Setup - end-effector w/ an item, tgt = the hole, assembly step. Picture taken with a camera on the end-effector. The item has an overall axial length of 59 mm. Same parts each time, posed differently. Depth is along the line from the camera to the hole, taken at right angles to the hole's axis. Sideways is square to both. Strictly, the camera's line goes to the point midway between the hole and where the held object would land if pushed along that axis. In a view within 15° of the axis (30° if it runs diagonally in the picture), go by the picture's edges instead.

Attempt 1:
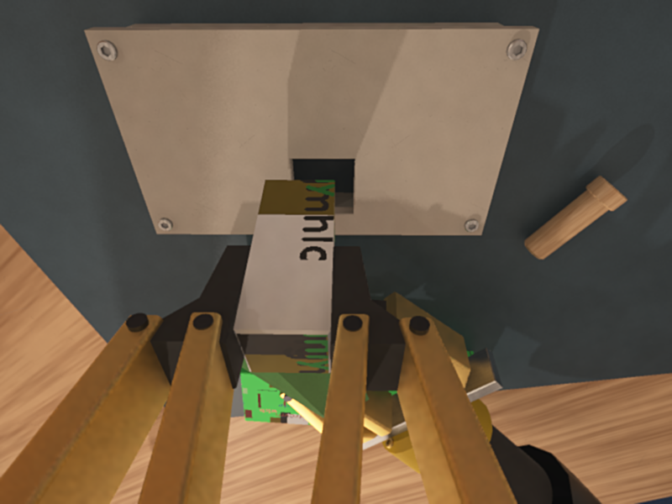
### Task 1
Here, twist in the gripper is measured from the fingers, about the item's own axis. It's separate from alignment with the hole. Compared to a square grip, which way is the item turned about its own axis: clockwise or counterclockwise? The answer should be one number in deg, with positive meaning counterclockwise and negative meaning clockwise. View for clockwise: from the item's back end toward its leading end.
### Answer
0
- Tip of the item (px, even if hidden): (302, 204)
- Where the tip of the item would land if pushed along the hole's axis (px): (305, 187)
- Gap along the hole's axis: 13.2 mm

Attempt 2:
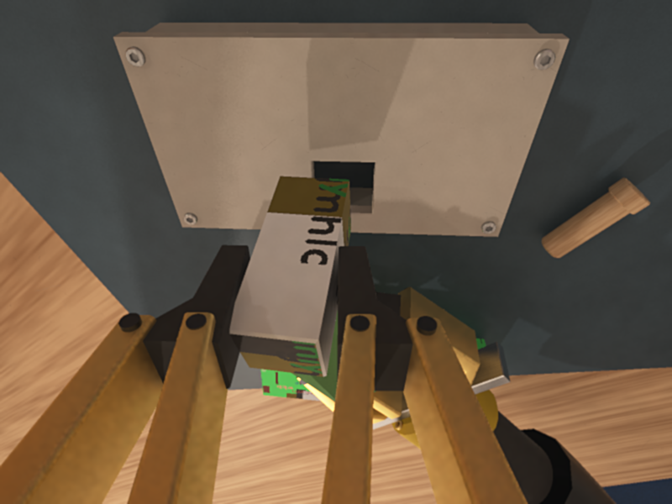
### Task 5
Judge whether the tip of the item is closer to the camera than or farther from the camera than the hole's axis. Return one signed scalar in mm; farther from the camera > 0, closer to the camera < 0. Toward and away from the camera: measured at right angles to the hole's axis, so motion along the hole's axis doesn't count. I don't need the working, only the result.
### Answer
-4.3
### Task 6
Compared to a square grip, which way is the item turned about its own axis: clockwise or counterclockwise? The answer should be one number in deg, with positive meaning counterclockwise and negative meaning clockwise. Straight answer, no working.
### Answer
3
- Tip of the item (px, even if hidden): (318, 201)
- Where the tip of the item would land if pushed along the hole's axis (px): (321, 176)
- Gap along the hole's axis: 16.4 mm

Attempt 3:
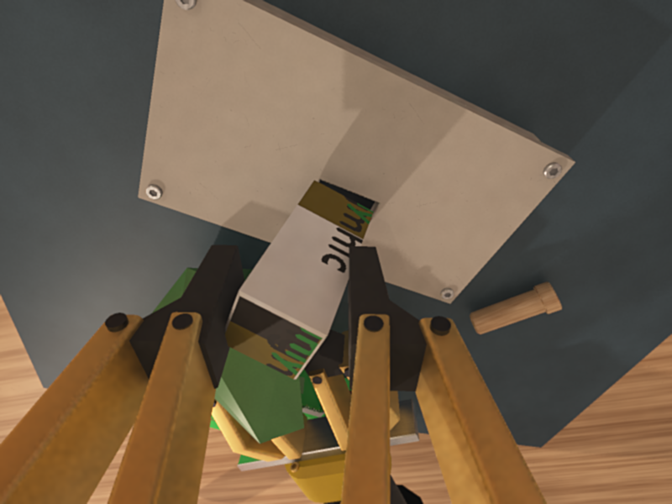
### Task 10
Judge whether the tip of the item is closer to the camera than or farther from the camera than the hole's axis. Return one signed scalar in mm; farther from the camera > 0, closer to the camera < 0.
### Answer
-2.8
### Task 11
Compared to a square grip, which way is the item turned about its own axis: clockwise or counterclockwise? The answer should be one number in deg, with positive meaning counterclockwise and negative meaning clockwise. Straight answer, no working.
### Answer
-23
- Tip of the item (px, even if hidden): (331, 218)
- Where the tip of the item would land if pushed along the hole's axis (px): (332, 210)
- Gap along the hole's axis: 5.5 mm

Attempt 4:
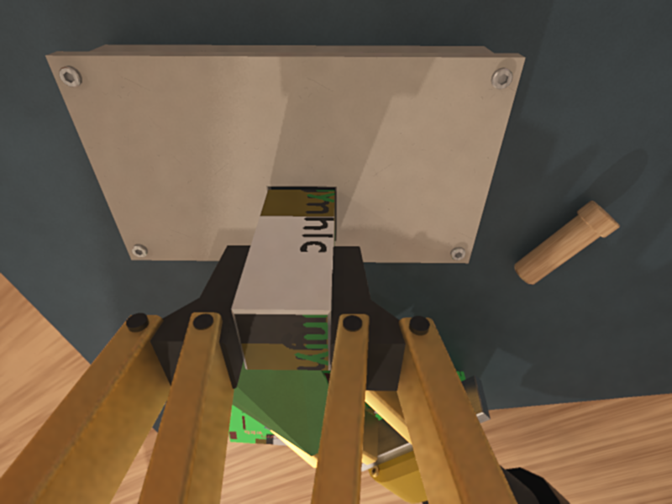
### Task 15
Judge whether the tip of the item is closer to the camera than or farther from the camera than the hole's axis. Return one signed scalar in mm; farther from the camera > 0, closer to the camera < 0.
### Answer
0.0
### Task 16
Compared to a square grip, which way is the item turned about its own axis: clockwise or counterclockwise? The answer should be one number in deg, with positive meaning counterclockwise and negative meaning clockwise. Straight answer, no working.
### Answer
0
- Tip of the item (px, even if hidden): (303, 216)
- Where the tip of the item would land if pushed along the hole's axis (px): (303, 215)
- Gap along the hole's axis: 0.8 mm

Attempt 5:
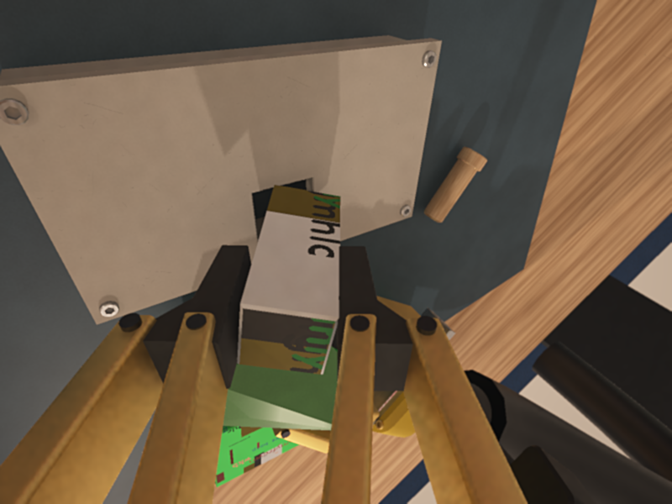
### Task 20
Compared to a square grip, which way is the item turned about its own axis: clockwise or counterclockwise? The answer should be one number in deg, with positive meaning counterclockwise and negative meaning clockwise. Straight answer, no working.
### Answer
-11
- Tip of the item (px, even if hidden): (303, 216)
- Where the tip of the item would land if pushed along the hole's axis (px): (295, 208)
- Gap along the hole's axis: 6.9 mm

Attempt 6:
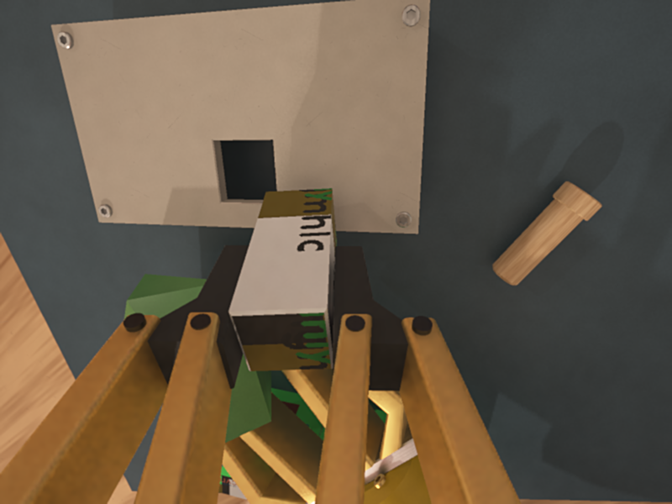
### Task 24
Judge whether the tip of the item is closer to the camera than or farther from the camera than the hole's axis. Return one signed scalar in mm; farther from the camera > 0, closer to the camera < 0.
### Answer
-13.6
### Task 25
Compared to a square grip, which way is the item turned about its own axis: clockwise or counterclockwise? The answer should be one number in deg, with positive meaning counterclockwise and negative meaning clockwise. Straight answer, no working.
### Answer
4
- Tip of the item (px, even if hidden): (303, 216)
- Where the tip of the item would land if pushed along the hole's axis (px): (307, 212)
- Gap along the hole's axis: 6.4 mm

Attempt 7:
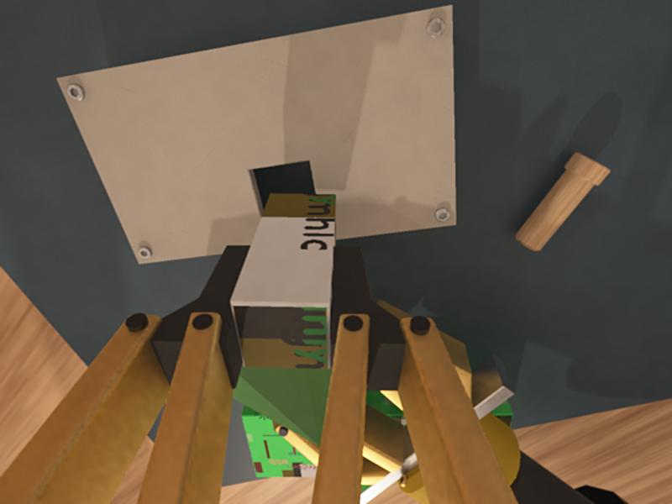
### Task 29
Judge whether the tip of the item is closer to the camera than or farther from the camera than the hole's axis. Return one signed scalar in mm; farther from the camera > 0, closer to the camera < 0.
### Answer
2.0
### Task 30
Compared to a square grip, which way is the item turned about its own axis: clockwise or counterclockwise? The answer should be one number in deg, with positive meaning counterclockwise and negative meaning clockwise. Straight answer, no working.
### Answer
0
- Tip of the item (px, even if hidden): (304, 221)
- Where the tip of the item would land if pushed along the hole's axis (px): (308, 209)
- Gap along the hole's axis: 12.8 mm

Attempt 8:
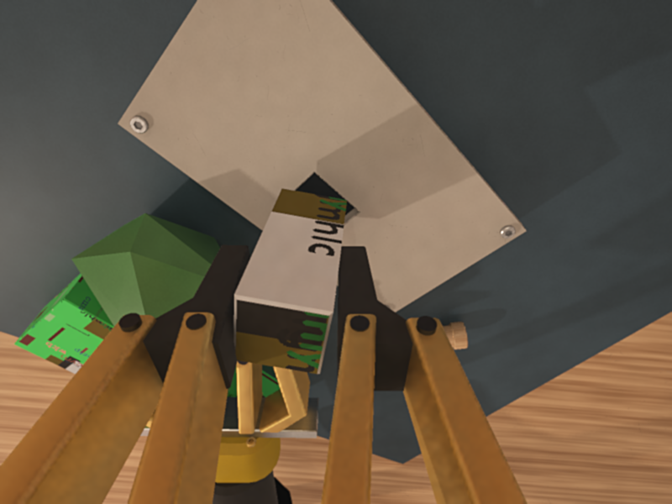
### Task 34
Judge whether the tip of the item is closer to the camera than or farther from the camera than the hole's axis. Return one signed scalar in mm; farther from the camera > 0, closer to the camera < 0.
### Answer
-1.3
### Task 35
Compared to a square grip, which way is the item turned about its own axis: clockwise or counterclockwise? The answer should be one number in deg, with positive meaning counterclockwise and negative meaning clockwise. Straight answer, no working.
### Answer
-9
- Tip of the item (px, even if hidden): (310, 221)
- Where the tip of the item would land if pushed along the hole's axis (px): (312, 208)
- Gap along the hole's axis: 8.9 mm
